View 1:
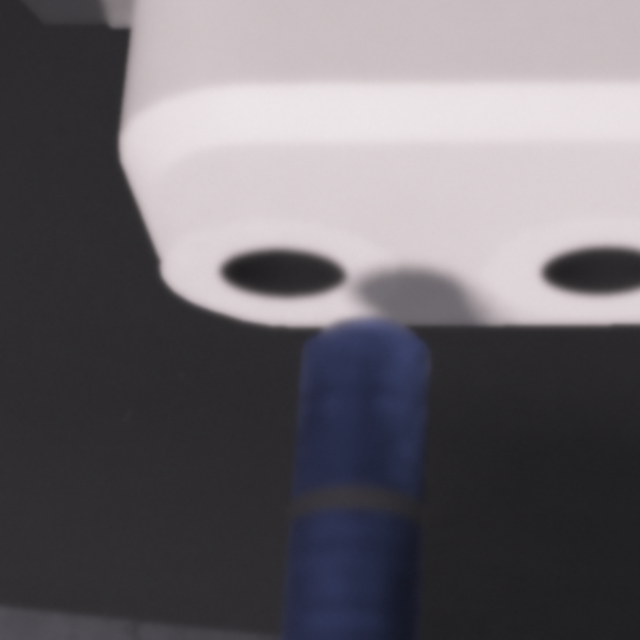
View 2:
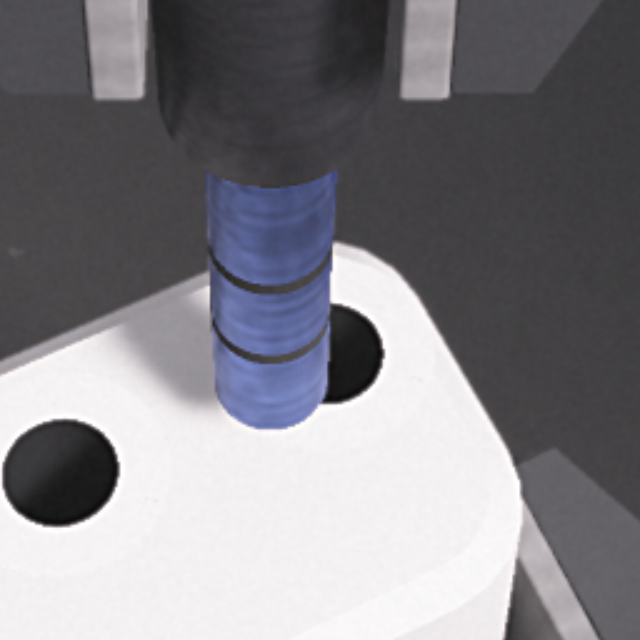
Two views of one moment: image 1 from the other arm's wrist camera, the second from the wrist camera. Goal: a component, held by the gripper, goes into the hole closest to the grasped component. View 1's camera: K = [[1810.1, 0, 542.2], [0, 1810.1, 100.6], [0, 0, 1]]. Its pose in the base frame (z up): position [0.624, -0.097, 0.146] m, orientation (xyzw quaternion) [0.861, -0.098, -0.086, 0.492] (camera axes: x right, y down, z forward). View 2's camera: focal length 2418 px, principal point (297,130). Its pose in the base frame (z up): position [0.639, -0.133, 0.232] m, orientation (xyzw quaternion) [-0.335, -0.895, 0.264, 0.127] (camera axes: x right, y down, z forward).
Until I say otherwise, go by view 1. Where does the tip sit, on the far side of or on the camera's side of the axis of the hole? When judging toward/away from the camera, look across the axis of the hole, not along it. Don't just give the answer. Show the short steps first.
View 1: tip at (367,334), hole at (283,273)
View 2: tip at (270,387), hole at (326,353)
Let g be the gap along the axis, d the offset away from view 1's camera, and s the offset to the right in view 1
s ≈ 4.5 mm
In view 1 it looks 2.9 mm out along the axis: 0.91 g + 0.41 d - 0.01 s = 2.9
In view 2 it looks -1.8 mm out along the axis: 0.46 g + 0.83 d - 0.3 s = -1.8
Solving: g = 4.6 mm, d = -3.1 mm
Answer: Camera's side
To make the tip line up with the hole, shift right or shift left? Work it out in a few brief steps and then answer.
Tip at (367,334), hole at (283,273)
Gap along the axis ≈ 4.6 mm
Pushed straight in, it lands at (370,252)
Its miss has a component of 86.1 px right
Scale that way ≈ 19.13 px/mm
Offset = 86.1 / 19.13 = 4.5 mm
Answer: Left
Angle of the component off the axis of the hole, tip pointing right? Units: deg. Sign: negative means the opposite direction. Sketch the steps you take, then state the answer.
Tip at (367,334)
10 mm back along its center line: (356,528)
If it were straight, that would be at (361,528)
The difference has a component of 4.7 px left
At about 20.91 px/mm, that's 4.7 / 20.91 = 0.2 mm
Its rear end leans asin(0.2 / 10) = 1° that way, so its tip points right
Answer: 1
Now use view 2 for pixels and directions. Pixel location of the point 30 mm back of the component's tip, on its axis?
(270,91)
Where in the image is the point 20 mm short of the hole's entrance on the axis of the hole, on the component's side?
(324,175)
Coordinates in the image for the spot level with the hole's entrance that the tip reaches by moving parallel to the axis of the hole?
(272,422)
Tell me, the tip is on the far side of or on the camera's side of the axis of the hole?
Camera's side
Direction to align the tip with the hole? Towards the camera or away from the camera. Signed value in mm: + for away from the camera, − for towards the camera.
4.4
